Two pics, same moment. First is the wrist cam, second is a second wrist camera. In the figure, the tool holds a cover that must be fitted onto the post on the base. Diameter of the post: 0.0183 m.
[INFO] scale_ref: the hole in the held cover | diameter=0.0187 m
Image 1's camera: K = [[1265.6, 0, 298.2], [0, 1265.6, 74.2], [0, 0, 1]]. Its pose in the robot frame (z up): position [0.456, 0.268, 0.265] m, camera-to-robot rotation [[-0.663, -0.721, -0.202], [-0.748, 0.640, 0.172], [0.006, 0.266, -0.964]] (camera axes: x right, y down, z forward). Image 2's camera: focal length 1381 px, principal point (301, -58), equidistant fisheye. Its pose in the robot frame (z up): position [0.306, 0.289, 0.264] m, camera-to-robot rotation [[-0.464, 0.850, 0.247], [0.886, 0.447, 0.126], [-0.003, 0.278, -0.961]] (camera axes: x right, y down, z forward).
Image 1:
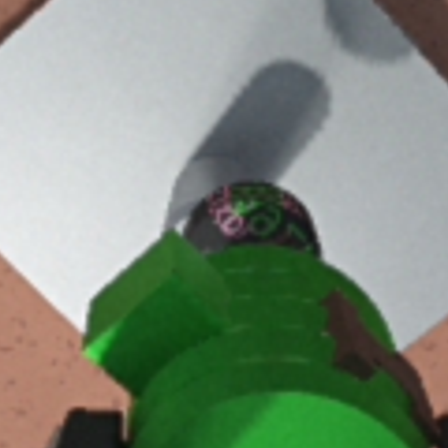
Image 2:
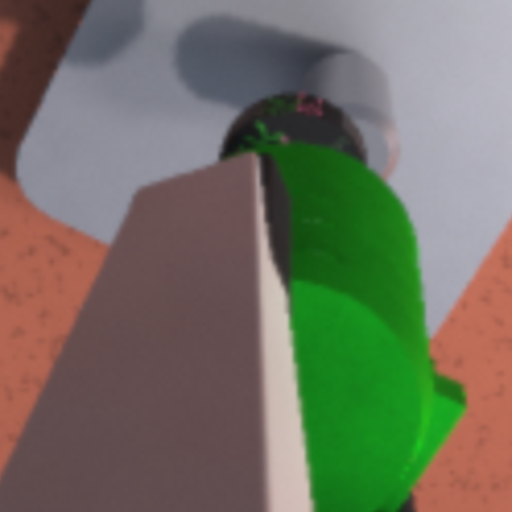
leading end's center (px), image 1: (249, 244)
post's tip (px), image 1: (206, 247)
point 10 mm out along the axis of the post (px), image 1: (203, 269)
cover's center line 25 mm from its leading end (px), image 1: (258, 306)
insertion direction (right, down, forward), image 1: [-0.01, -0.27, 0.96]
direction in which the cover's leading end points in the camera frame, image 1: [-0.09, -0.26, 0.96]
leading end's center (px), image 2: (293, 162)
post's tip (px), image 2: (349, 154)
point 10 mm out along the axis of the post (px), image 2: (350, 179)
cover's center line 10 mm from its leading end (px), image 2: (291, 184)
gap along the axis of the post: 15.3 mm
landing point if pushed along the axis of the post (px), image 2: (294, 125)
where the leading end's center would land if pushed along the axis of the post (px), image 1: (252, 213)
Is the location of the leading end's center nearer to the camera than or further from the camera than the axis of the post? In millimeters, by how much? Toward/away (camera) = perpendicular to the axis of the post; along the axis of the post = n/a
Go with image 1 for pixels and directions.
8.1 mm nearer
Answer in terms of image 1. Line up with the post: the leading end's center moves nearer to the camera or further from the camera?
further
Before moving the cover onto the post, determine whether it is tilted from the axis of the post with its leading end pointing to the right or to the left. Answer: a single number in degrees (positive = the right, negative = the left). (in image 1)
-5
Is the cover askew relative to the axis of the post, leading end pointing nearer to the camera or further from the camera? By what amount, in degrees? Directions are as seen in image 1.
1° further
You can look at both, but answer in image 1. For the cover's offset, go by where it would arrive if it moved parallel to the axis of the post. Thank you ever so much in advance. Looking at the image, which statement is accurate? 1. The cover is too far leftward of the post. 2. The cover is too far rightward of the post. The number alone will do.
2
